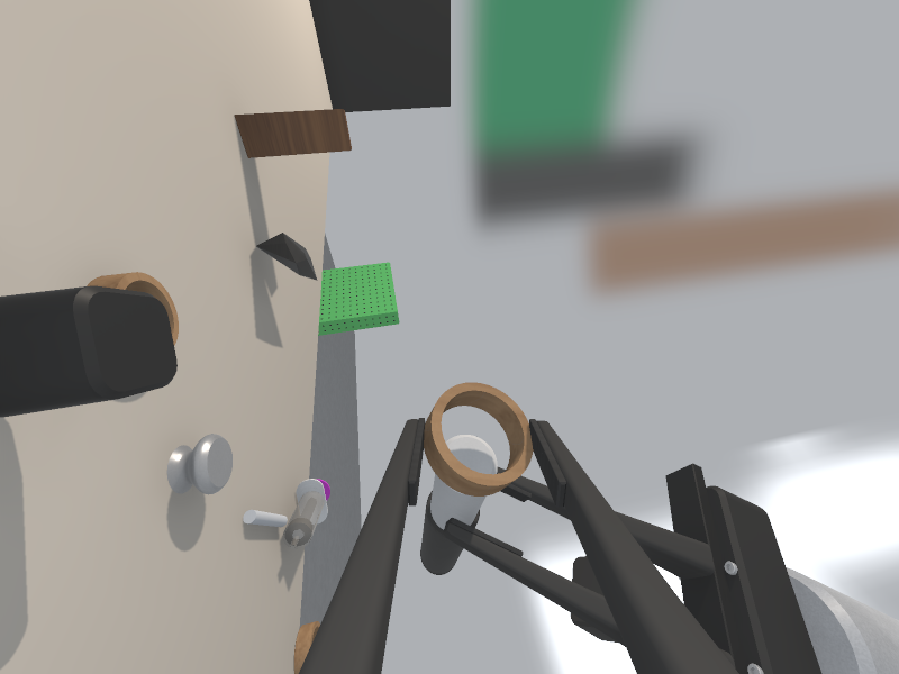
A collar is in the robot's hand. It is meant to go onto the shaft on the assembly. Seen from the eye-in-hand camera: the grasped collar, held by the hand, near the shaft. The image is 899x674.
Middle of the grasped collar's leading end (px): (471, 442)
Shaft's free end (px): (468, 460)
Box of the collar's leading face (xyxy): [422, 397, 518, 496]
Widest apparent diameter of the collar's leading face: 105 px
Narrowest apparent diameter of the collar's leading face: 88 px
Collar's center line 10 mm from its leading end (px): (483, 429)
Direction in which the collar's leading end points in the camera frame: [-0.30, 0.62, 0.72]
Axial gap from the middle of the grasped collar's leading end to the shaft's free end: 10 mm
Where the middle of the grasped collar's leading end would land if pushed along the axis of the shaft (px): (468, 455)
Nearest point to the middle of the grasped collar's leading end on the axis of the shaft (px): (471, 448)

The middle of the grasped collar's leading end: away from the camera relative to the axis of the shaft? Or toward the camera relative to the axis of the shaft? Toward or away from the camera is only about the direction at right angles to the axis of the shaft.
Away

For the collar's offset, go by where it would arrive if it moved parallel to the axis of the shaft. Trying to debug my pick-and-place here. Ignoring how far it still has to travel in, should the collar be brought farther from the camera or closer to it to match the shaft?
Closer

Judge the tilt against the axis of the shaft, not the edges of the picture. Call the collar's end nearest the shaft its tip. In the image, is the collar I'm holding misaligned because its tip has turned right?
No

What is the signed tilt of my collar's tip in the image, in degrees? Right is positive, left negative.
-12°
